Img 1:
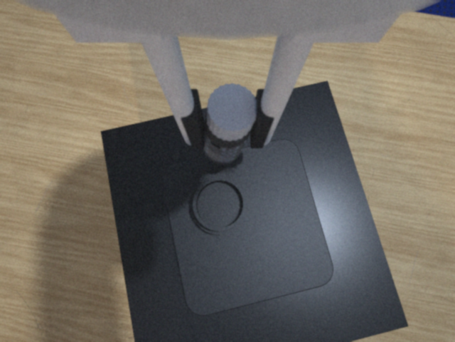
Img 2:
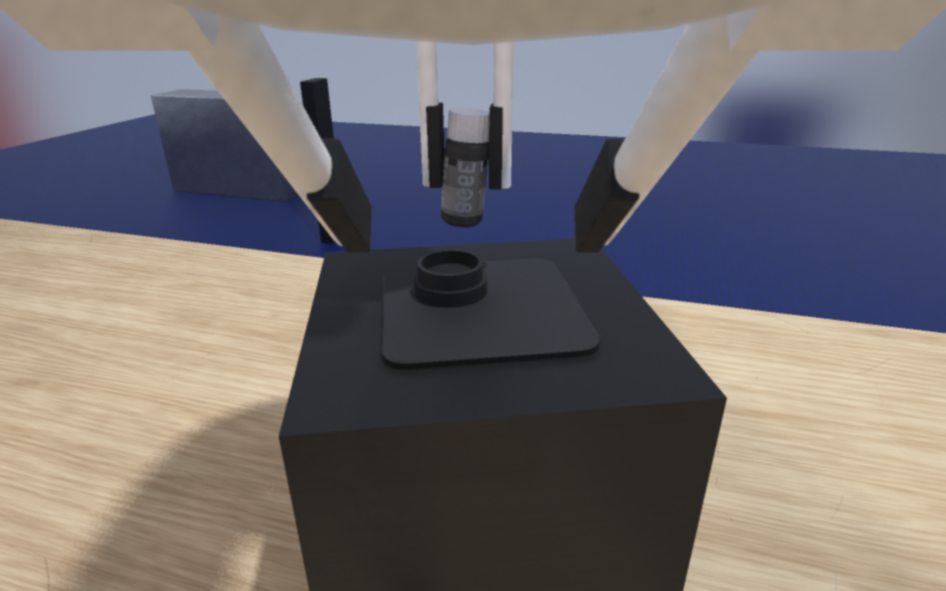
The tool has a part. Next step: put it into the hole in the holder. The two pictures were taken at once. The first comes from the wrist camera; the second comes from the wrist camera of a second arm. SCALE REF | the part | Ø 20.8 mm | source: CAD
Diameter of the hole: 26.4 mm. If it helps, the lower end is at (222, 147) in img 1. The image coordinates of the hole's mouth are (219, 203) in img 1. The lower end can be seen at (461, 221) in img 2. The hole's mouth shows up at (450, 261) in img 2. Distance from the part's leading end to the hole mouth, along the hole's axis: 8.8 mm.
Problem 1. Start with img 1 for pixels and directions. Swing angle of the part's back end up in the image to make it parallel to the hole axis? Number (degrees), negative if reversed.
-1
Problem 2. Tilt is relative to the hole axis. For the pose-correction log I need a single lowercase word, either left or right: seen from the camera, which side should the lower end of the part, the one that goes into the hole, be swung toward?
right
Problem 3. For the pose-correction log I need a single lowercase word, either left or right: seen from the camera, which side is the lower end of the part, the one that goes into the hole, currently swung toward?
left
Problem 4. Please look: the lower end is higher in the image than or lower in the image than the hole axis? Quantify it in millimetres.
30.0 mm higher
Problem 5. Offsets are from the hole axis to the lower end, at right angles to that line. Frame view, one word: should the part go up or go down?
down
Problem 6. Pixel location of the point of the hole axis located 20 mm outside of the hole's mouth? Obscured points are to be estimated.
(218, 199)
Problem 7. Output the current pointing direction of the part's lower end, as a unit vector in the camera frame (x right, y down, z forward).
[-0.09, 0.22, 0.97]
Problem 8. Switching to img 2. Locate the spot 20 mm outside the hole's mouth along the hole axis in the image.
(449, 220)
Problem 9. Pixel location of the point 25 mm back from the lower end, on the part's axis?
(465, 171)
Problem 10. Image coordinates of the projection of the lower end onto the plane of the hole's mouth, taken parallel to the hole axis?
(461, 238)
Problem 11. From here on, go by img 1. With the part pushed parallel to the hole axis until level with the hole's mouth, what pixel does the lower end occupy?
(222, 151)
